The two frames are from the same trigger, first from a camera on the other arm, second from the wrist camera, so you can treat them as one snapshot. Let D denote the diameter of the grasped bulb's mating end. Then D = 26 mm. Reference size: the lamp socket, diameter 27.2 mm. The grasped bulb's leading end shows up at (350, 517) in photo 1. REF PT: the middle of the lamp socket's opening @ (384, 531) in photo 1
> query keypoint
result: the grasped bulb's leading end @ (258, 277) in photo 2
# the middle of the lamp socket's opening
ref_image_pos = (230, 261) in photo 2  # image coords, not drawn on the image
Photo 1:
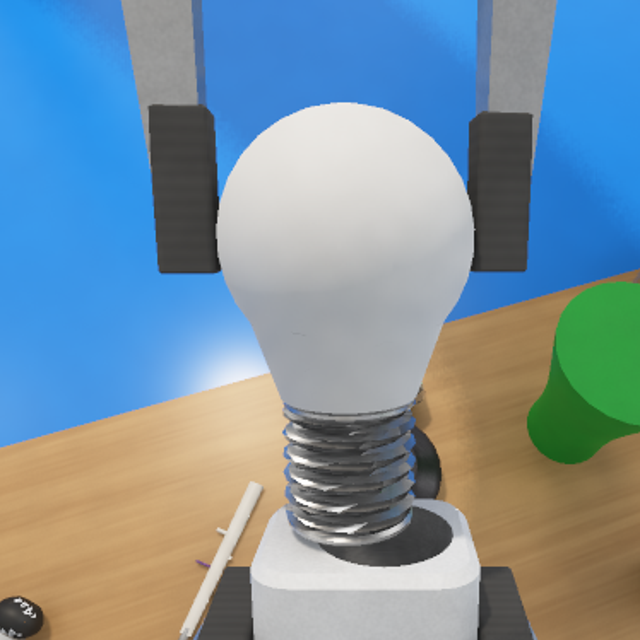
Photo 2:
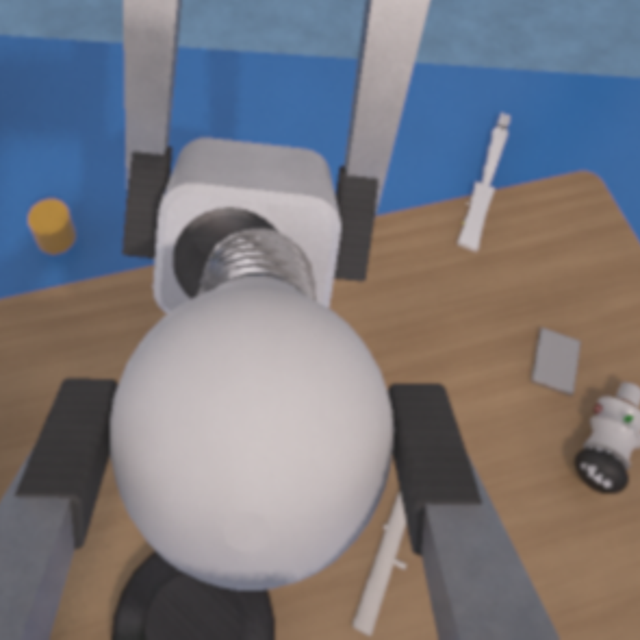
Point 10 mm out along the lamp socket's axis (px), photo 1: (384, 484)
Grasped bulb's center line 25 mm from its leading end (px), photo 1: (348, 398)
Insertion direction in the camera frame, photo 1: [0.00, 0.98, 0.22]
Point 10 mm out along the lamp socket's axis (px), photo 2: (227, 282)
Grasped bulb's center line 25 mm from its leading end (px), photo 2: (255, 333)
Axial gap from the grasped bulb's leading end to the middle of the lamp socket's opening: 2.0 mm
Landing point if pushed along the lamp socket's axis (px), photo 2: (258, 273)
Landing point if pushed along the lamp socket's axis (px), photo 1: (350, 526)

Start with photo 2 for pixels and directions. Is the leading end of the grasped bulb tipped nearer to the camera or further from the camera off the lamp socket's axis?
Further

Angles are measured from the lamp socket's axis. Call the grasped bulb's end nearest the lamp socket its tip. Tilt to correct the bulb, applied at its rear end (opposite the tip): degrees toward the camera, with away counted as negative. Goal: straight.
-2°

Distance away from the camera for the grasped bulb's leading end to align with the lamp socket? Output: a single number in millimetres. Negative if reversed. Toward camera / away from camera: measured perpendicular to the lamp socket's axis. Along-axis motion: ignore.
-2.5

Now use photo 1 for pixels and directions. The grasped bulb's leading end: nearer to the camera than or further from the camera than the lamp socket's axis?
Further

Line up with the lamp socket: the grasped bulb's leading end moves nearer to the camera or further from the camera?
Nearer
